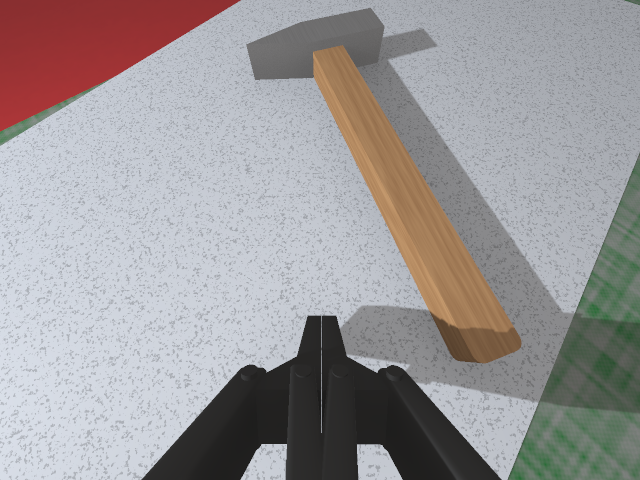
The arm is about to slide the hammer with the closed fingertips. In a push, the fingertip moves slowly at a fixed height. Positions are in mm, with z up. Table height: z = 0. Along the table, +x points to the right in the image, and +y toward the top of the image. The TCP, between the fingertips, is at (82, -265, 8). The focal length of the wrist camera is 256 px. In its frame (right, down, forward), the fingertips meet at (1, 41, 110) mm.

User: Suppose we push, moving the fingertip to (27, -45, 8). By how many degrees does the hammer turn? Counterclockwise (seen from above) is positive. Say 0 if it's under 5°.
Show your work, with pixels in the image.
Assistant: The push goes from (321, 334) to (249, 29).
In the image, it goes mostly up.
The center of mass is at (332, 59). Projected to the push's height, it's at (332, 64).
The push's line passes left of the center of mass.
Pushing up, left of the center of mass, turns it clockwise.
Answer: -36
